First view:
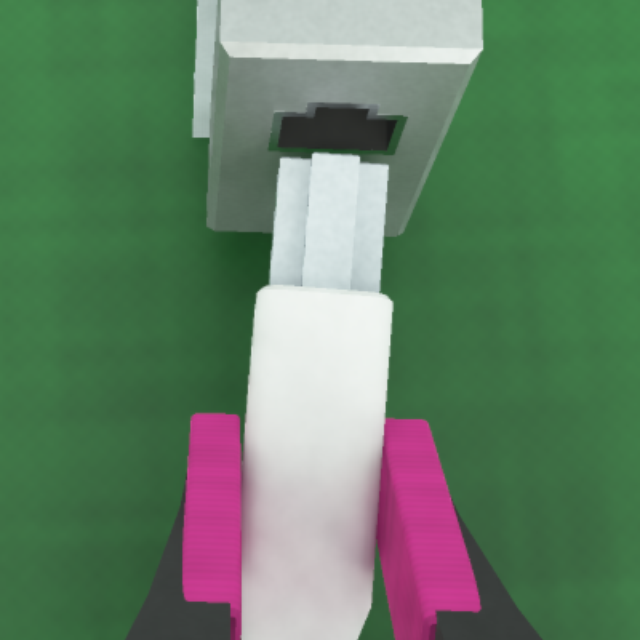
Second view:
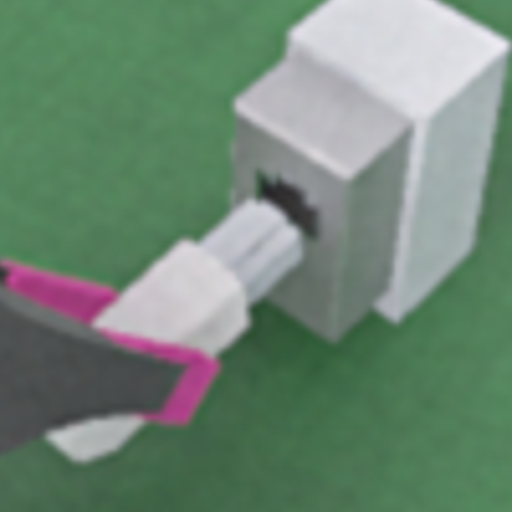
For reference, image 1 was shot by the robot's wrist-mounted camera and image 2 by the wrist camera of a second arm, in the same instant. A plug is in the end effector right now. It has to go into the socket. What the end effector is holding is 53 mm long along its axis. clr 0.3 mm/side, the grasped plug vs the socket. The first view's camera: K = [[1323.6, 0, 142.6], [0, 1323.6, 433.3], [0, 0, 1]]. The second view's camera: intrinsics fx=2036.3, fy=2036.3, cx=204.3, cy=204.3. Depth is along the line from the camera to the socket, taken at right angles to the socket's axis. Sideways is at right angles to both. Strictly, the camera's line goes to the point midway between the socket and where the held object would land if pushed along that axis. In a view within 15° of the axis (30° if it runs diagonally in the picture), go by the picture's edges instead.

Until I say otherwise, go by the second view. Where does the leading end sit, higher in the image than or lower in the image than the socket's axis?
lower

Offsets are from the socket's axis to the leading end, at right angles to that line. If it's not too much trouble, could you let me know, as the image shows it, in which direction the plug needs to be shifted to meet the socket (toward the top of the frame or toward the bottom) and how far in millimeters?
Toward the top of the frame, 1.4 mm

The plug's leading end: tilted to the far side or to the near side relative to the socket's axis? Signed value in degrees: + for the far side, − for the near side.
-8

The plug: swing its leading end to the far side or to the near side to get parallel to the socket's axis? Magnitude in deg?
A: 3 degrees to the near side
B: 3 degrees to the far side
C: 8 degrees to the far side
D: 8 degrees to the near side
C

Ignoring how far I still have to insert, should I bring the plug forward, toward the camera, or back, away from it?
I should bring it forward.

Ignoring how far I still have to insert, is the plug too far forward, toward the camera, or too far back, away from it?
It's too far back.
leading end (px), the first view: (331,169)
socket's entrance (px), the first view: (335,133)
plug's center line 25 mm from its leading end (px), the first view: (314,393)
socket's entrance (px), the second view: (287,206)
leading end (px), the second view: (276,227)
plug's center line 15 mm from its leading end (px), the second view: (217,281)
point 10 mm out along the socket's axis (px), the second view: (250,239)
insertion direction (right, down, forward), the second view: [0.65, -0.55, 0.52]
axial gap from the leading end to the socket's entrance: 2.7 mm
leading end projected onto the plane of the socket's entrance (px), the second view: (286,218)
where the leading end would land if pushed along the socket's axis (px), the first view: (332,146)

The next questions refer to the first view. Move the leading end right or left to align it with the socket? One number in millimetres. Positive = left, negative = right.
-0.4

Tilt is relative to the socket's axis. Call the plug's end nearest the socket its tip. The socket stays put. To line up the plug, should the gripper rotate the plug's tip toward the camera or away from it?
Rotate the tip 8° away from the camera.

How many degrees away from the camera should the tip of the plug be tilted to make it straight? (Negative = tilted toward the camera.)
8°

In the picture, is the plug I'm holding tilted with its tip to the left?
No

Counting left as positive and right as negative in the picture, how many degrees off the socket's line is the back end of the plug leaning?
4°
